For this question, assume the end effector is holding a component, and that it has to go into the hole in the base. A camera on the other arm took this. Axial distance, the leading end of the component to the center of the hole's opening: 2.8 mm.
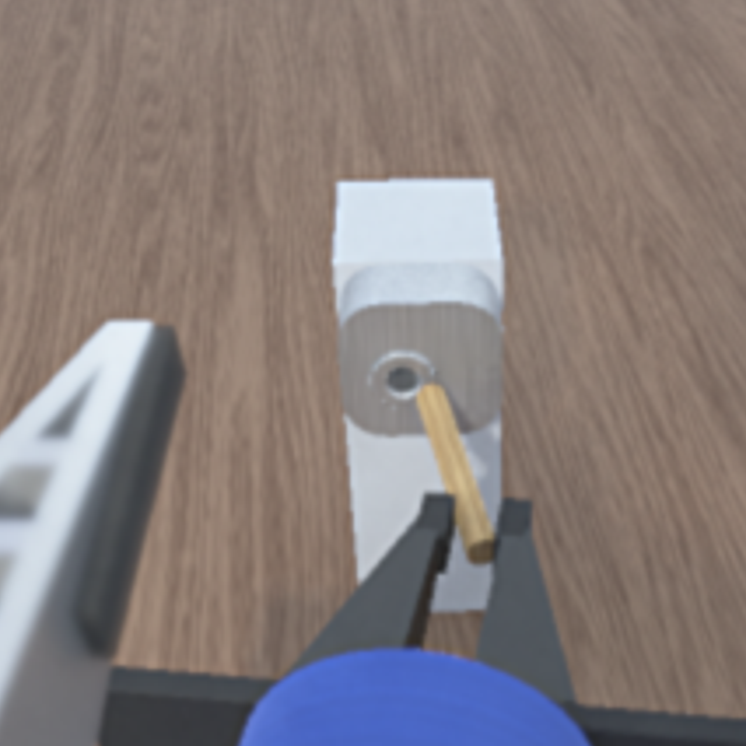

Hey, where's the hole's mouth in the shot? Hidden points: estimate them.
(403, 382)

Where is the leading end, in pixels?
(430, 396)

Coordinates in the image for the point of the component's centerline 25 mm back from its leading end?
(451, 457)

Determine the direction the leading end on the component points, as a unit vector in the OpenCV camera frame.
[-0.26, -0.59, 0.76]

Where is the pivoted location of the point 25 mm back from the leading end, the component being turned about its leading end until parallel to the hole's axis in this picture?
(432, 459)

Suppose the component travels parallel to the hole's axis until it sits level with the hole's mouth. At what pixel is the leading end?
(430, 389)

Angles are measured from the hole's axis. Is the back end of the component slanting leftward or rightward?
It slants rightward.

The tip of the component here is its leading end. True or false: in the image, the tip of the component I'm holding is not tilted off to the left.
False

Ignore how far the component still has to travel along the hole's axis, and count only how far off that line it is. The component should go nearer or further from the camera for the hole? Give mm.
Nearer, 2 mm.

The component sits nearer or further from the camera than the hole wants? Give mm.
Further, 2 mm.

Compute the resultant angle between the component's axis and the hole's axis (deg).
9.3
